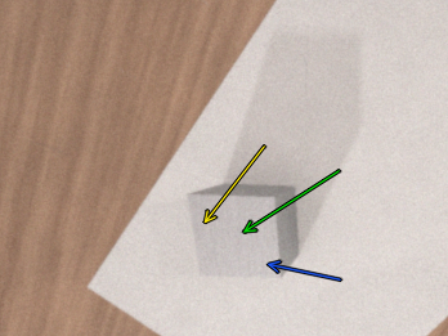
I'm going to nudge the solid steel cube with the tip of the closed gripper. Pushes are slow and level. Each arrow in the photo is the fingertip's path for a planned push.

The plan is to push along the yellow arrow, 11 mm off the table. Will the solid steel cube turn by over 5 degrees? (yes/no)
yes
